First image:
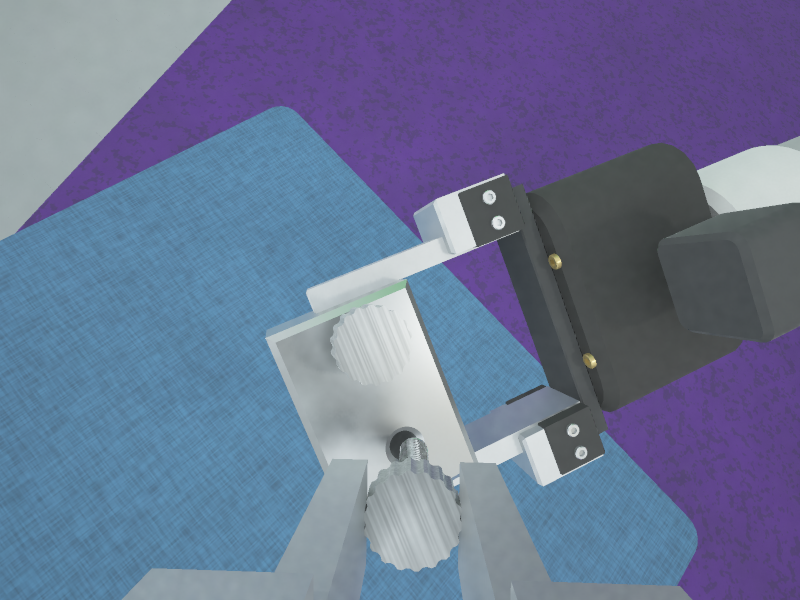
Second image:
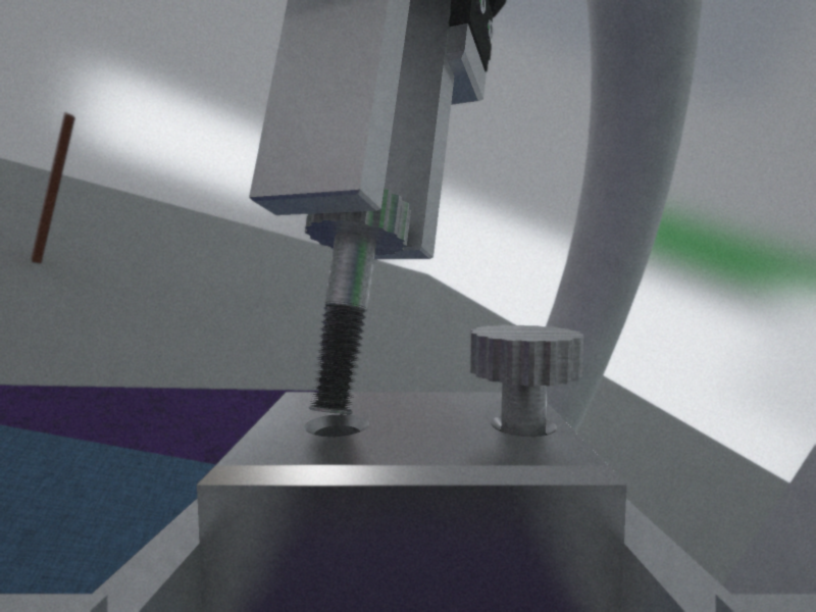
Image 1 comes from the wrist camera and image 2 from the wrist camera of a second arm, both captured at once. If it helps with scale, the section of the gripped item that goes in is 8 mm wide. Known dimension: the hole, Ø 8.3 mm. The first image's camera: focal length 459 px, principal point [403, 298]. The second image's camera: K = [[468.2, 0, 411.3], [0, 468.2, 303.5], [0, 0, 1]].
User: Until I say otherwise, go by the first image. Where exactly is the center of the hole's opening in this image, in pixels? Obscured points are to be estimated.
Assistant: [405, 447]
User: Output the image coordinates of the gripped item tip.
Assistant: [413, 451]
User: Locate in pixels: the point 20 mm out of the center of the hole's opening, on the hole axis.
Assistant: [429, 474]
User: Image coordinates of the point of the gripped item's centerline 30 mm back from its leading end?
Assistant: [412, 500]
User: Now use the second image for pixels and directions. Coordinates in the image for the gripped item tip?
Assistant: [330, 411]
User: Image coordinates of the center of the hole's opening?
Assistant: [337, 424]
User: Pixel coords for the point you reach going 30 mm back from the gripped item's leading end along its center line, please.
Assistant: [354, 248]
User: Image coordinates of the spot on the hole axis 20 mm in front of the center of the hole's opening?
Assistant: [335, 313]
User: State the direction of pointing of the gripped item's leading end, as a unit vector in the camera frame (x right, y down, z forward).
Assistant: [-0.12, 0.97, -0.19]
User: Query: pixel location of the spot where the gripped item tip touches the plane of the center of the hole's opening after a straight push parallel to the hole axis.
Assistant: [330, 427]
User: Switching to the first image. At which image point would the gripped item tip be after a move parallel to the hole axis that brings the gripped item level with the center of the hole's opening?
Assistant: [410, 447]
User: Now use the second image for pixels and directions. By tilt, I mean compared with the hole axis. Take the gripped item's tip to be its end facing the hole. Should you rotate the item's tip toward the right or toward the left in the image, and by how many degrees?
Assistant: Toward the right, 9°
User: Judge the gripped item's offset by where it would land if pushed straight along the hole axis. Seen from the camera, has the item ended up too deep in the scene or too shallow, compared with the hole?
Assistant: Too shallow
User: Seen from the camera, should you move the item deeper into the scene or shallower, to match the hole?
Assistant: Deeper
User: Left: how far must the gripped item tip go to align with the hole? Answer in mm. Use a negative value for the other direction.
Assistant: -1
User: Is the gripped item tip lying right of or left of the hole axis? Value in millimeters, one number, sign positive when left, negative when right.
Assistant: +1
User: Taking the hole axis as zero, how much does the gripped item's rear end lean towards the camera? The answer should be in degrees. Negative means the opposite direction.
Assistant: -15
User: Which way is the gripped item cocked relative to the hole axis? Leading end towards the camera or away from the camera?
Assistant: Towards
